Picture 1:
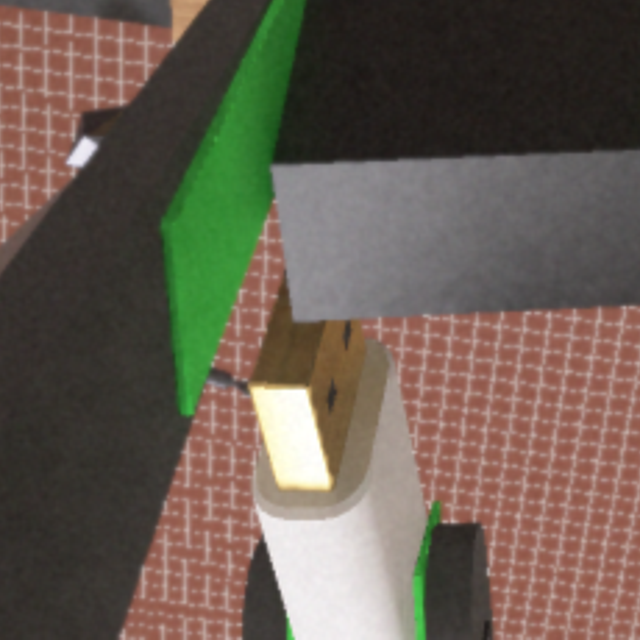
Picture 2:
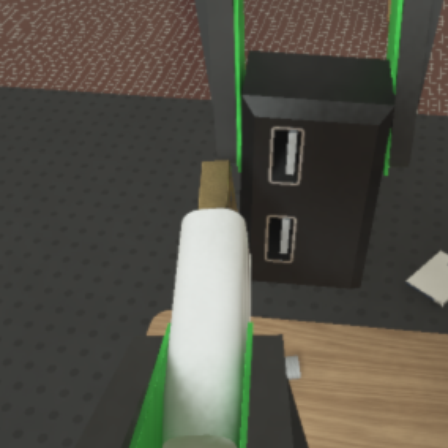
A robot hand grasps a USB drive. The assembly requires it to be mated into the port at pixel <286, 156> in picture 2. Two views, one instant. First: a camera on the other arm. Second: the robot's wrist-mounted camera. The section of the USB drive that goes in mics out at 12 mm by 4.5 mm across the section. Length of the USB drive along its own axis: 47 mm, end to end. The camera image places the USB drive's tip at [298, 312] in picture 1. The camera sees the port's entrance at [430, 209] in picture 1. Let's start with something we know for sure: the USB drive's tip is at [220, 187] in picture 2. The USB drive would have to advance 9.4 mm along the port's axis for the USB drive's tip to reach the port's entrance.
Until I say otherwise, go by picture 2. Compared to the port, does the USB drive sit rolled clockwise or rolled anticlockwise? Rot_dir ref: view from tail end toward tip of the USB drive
anticlockwise
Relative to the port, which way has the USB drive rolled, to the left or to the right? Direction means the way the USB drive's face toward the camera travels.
left
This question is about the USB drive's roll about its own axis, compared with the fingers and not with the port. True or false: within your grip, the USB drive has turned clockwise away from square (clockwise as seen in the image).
False
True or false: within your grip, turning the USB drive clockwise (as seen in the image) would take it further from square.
False
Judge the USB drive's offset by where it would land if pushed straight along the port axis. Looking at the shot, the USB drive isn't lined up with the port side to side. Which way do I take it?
Right
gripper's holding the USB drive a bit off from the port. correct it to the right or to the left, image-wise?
to the right
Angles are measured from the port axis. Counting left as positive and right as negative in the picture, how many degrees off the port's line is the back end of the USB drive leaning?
-4°
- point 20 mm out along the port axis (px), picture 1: [444, 393]
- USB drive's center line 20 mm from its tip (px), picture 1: [340, 482]
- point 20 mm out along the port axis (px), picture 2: [279, 241]
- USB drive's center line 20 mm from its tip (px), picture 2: [214, 282]
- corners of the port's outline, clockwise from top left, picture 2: [273, 128], [302, 130], [297, 183], [270, 181]
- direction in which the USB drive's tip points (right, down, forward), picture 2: [0.01, -0.67, 0.74]
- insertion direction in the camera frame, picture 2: [0.08, -0.67, 0.74]
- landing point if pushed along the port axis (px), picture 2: [226, 150]
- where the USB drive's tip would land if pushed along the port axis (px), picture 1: [285, 221]
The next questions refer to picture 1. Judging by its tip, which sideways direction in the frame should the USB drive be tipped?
Right
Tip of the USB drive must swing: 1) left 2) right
2
